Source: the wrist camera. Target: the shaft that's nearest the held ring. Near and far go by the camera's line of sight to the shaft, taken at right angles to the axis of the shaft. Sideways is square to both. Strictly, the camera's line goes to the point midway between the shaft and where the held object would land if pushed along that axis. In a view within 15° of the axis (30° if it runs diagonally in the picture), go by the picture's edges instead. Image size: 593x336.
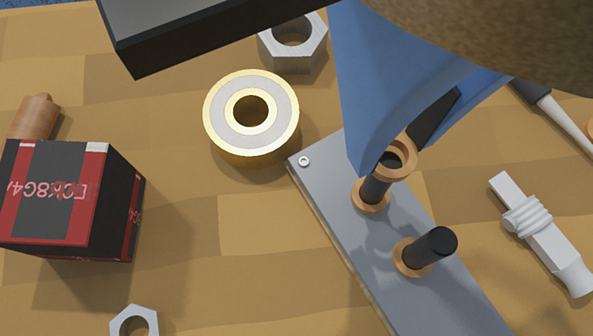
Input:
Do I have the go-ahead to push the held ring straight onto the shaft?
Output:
Yes. It's lined up and straight, so slide it straight on.
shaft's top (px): (388, 163)
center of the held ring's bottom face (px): (389, 159)
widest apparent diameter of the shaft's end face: 25 px
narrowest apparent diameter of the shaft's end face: 23 px
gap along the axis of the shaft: 3.4 mm
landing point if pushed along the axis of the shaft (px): (387, 163)
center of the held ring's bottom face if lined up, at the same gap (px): (390, 160)
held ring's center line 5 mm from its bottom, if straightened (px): (392, 154)
